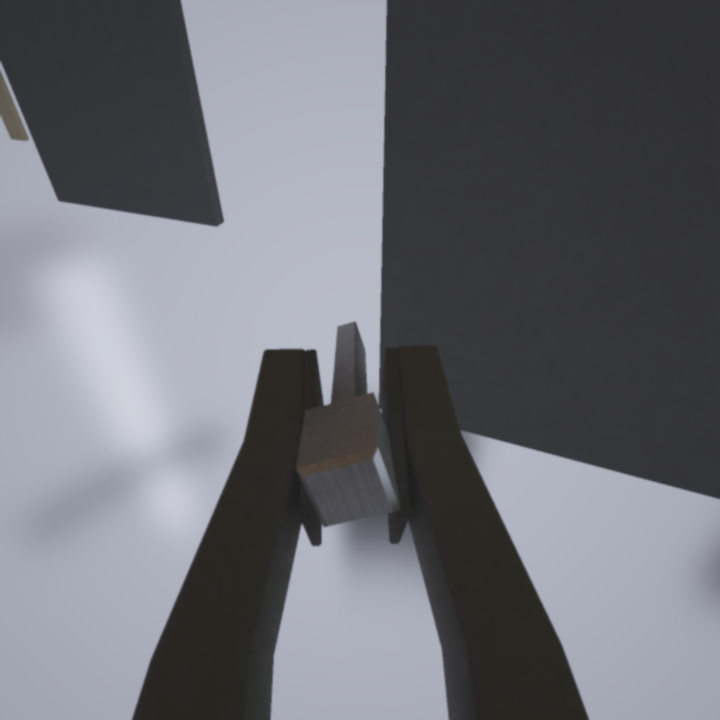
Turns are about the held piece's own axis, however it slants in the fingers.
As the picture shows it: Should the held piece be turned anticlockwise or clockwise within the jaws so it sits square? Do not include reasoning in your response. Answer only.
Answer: Clockwise

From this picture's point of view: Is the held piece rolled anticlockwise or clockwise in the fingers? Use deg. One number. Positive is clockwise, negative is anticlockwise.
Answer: -16
